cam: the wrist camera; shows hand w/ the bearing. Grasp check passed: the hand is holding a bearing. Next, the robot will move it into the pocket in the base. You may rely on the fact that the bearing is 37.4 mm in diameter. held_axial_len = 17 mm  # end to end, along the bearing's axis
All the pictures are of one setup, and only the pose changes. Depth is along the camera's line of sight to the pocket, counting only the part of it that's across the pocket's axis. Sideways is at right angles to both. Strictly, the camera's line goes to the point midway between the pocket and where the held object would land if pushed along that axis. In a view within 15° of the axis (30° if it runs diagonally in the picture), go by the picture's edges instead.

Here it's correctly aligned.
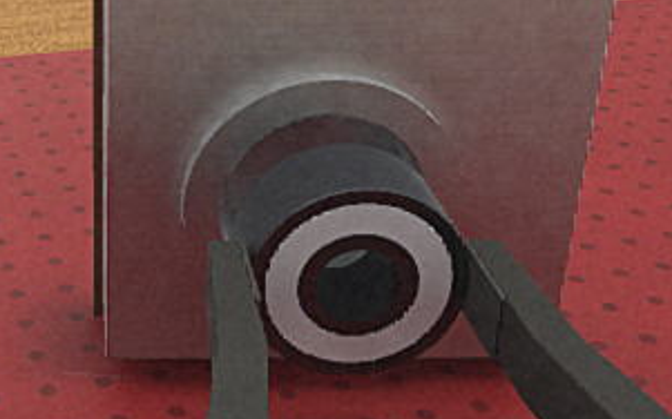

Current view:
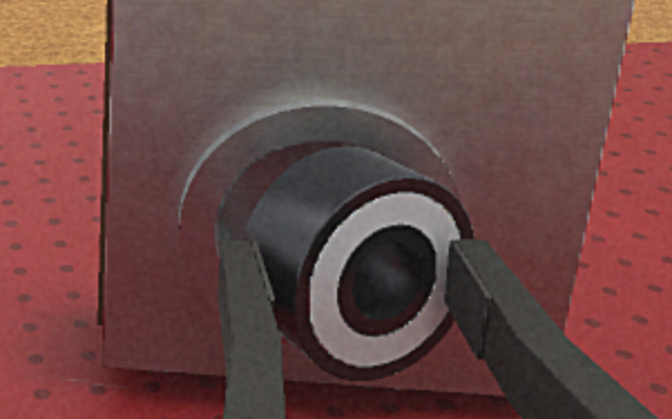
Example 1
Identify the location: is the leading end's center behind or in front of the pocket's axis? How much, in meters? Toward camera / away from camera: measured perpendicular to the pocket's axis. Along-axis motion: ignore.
in front, 0.003 m
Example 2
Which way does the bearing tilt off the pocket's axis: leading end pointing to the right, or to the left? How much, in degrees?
left, 28°
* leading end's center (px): (329, 243)

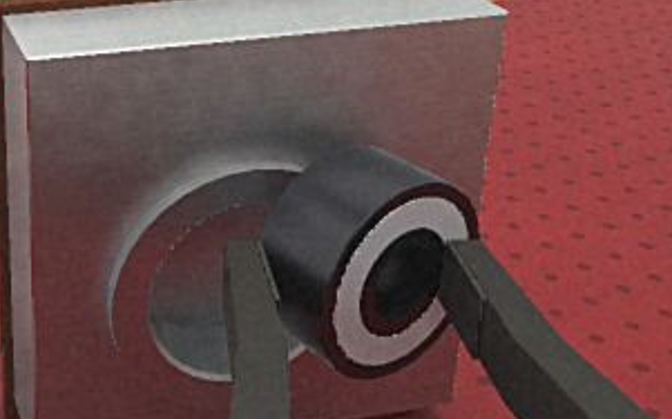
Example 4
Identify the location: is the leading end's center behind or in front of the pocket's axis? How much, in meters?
in front, 0.004 m
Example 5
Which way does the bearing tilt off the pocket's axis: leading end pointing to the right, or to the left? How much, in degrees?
left, 14°
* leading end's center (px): (333, 240)
